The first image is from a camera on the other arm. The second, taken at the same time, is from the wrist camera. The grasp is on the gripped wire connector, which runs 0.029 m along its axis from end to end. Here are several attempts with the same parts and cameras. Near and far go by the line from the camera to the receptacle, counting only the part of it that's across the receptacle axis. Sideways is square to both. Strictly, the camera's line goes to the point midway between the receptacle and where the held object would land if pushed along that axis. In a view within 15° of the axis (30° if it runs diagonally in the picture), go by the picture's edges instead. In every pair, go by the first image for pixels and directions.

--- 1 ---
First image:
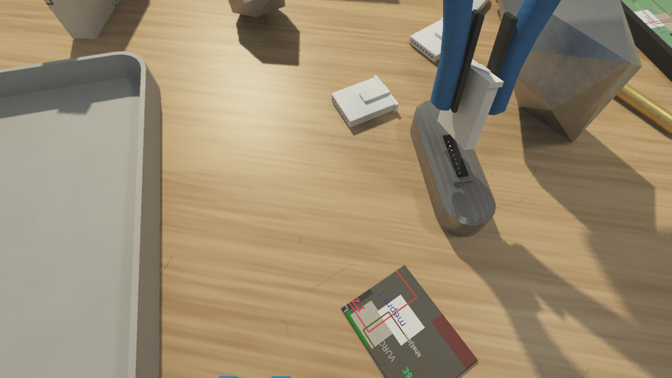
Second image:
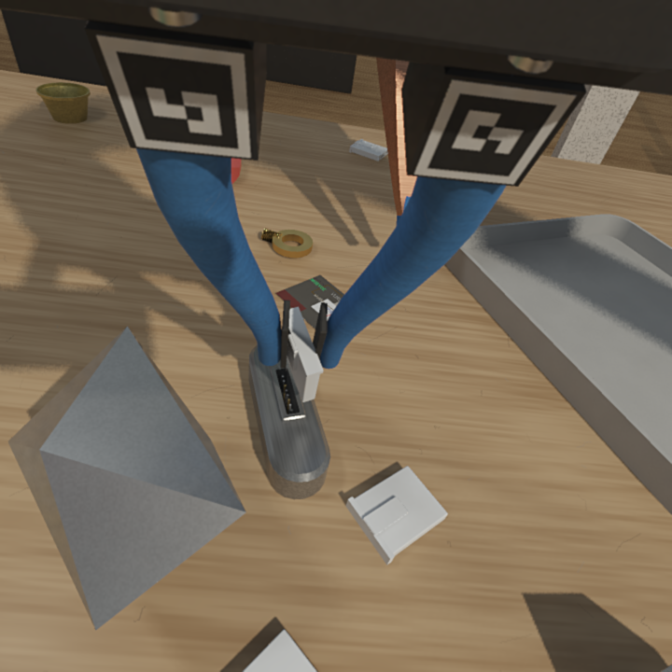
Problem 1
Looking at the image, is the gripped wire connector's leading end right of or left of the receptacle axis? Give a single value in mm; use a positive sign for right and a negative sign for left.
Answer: -4.0
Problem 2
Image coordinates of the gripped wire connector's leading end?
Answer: x=454, y=134
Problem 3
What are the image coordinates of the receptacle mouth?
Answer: x=455, y=155

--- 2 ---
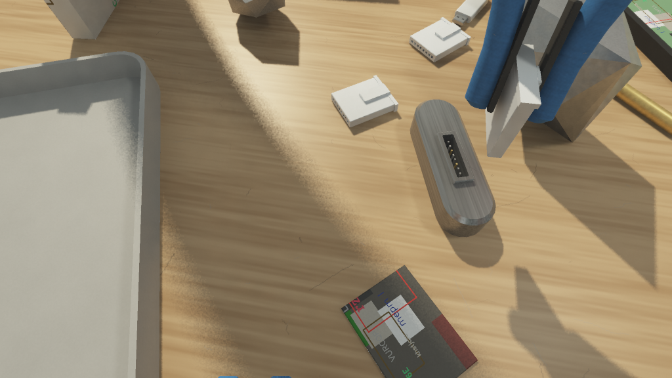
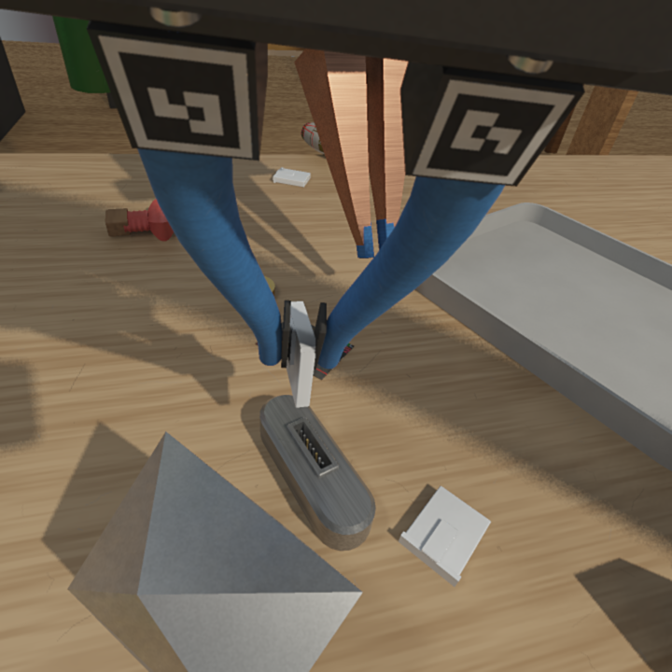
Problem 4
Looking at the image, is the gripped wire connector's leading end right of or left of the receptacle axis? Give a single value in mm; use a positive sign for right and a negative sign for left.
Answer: 8.5
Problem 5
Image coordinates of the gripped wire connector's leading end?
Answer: x=492, y=132
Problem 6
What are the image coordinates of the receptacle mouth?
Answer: x=455, y=155

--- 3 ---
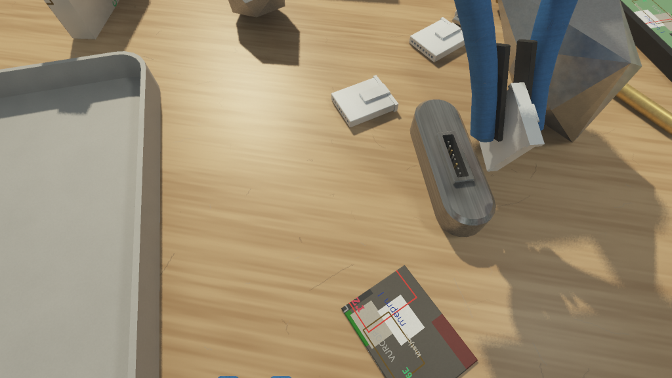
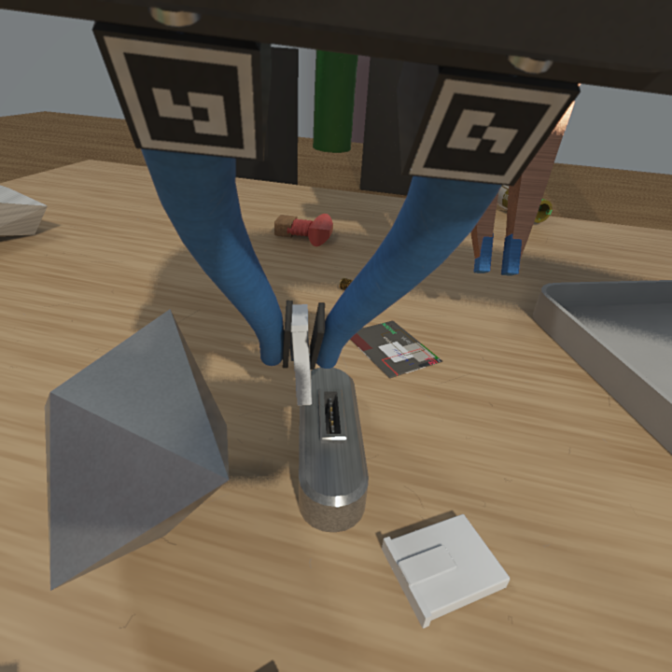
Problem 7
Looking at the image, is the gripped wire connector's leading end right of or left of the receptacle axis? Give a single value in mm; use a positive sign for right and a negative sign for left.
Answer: 9.4
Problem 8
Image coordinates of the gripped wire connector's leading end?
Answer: x=485, y=146
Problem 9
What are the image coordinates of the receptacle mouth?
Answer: x=455, y=155

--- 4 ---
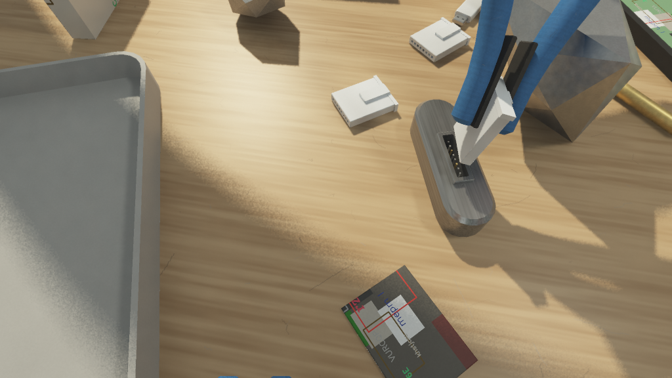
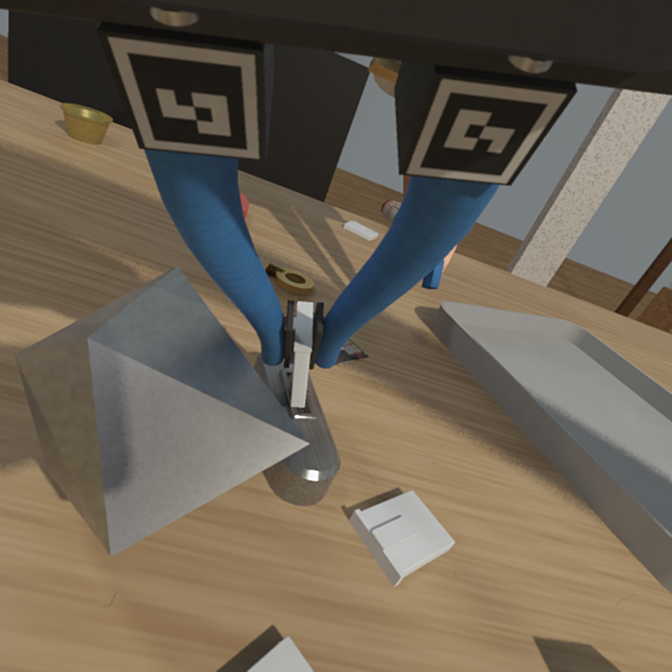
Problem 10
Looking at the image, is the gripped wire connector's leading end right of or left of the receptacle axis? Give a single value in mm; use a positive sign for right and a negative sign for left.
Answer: 0.4
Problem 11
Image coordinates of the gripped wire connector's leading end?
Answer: x=461, y=145
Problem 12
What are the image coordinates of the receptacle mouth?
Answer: x=455, y=155

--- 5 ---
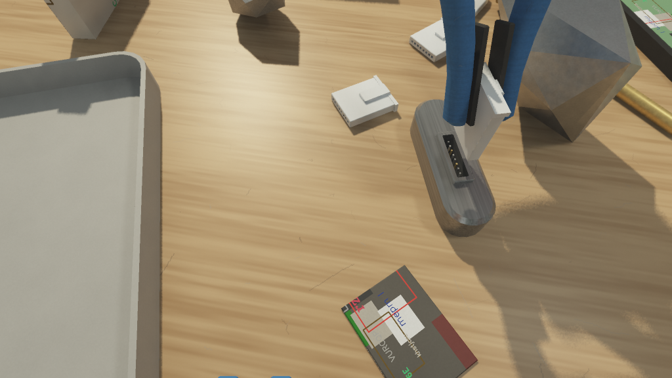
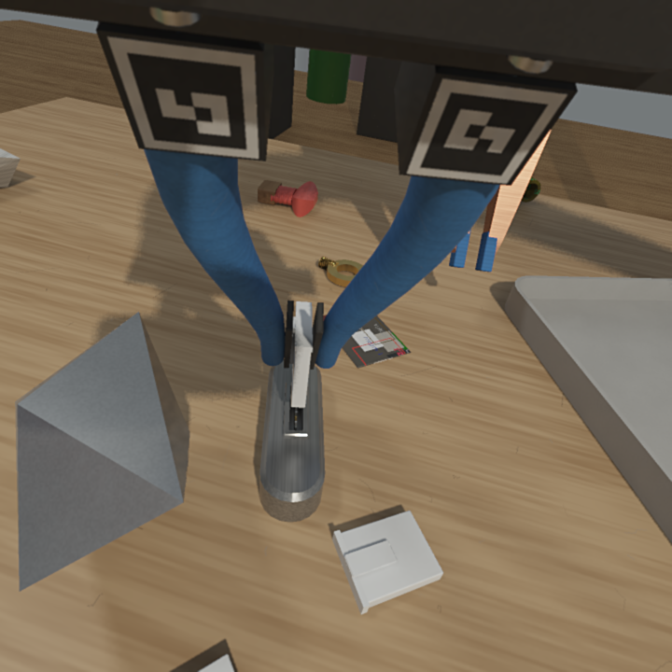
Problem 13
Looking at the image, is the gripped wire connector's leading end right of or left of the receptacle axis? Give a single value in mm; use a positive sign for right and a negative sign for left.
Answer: 0.0
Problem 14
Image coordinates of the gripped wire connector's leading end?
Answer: x=463, y=138
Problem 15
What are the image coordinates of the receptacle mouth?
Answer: x=455, y=155
